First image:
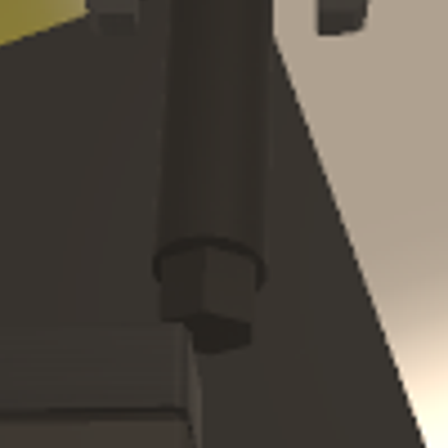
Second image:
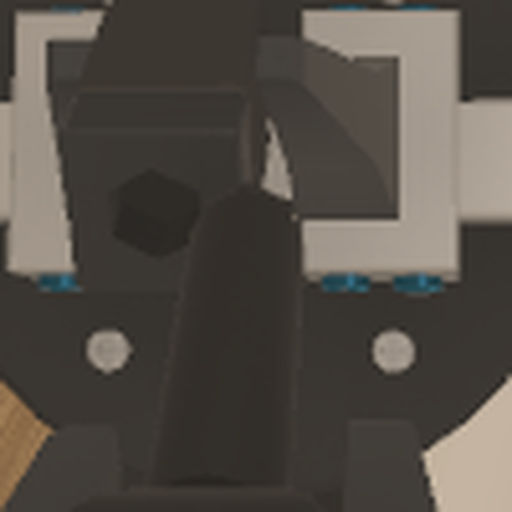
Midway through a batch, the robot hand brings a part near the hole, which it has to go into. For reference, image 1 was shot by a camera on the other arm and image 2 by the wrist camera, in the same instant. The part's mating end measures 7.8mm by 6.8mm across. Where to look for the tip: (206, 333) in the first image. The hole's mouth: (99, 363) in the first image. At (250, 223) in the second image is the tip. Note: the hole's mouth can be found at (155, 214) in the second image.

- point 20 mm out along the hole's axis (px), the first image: (109, 123)
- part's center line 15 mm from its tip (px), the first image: (214, 160)
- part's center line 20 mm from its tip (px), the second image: (232, 368)
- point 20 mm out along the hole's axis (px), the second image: (117, 369)
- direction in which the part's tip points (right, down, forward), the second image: [0.02, -0.42, 0.91]
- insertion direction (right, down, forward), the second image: [0.05, -0.48, 0.88]
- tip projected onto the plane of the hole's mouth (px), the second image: (253, 207)
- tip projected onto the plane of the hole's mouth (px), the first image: (206, 364)
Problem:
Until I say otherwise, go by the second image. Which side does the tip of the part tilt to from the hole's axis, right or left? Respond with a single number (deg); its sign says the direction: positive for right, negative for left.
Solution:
-1
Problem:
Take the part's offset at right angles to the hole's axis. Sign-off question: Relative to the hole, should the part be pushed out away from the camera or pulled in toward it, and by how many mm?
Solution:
Out away from the camera, 2.4 mm
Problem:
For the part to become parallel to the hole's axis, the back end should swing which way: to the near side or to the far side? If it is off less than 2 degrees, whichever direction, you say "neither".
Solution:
far side
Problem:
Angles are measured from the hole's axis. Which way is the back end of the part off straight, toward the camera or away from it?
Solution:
Toward the camera, by 4°.
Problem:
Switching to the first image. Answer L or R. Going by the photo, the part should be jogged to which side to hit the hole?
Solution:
L
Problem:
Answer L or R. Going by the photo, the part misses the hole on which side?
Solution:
R
